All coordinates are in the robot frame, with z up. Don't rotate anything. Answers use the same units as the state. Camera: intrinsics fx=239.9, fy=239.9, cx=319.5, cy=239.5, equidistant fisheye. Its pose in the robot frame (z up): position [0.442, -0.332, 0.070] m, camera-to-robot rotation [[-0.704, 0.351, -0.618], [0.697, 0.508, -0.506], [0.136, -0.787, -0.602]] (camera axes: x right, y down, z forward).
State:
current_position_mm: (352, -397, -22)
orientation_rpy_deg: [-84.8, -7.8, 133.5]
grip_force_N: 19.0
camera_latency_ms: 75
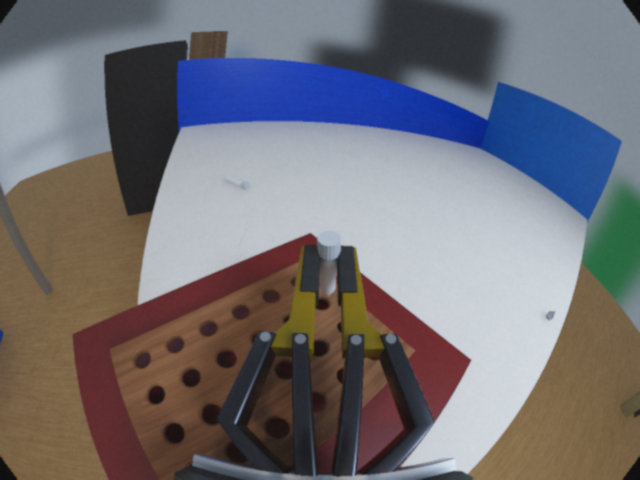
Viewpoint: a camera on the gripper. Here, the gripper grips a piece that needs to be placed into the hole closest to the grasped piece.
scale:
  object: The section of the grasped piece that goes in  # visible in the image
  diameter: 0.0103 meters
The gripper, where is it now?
(352, -397, -22)
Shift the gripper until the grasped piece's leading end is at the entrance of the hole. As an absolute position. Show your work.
Now at (352, -397, -22)
Move by (2, -2, -9)
x: 352 + 2 = 354
y: -397 - 2 = -399
z: -22 - 9 = -31
=> (354, -399, -31)
